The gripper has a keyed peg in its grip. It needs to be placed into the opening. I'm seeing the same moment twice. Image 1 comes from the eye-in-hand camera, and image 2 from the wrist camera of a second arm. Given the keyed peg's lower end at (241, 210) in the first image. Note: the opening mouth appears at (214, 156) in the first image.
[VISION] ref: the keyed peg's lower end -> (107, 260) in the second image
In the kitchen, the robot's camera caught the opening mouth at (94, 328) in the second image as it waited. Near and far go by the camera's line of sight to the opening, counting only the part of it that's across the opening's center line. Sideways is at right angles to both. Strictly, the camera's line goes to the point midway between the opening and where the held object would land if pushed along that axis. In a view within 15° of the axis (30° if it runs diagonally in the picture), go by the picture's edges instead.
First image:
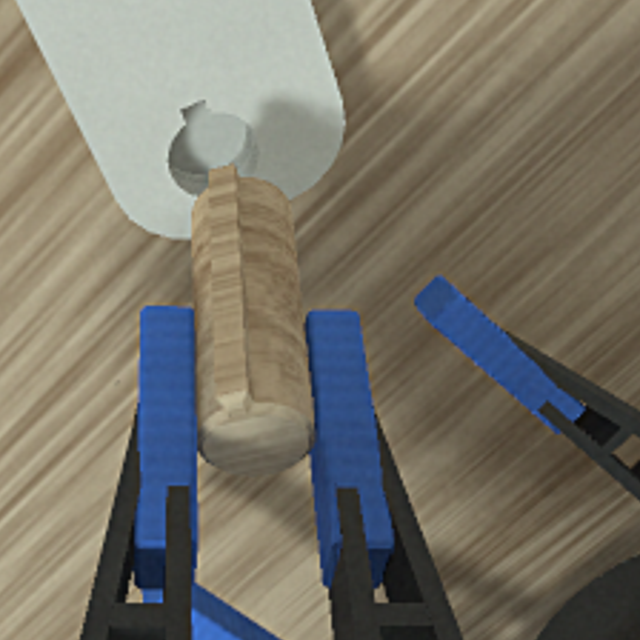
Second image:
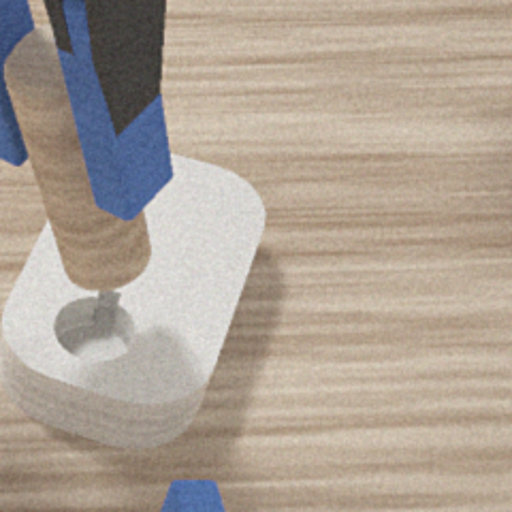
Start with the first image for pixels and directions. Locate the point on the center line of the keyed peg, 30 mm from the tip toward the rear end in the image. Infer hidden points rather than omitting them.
(252, 387)
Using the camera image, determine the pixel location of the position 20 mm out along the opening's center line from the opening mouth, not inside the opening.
(248, 224)
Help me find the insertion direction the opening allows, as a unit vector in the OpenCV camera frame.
[-0.25, -0.55, 0.80]
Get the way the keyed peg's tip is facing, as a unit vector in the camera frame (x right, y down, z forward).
[-0.05, -0.73, 0.68]
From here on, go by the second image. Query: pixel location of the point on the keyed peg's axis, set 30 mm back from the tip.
(69, 106)
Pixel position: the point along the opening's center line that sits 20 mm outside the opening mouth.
(111, 242)
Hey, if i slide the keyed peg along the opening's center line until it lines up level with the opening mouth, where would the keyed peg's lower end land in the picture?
(94, 328)
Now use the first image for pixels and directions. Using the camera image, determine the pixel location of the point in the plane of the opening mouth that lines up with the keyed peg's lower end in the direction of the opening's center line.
(214, 156)
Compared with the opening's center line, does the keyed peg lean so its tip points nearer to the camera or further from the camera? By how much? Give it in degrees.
nearer, 7°
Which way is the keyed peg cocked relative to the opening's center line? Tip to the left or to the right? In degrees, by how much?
right, 15°
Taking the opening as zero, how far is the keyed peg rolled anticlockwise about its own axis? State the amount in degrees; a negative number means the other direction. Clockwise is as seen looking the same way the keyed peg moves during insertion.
0
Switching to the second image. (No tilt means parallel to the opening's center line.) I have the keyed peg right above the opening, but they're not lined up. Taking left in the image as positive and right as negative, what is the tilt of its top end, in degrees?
16°
